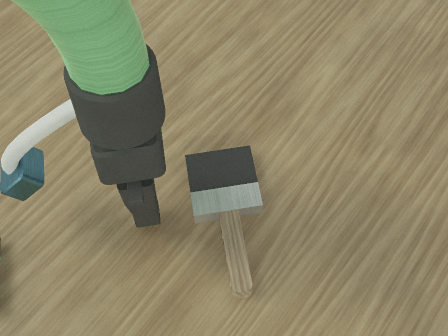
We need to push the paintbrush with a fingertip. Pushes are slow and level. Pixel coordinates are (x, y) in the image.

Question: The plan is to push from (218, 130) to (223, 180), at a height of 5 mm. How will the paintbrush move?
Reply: It slides along with almost no turn.
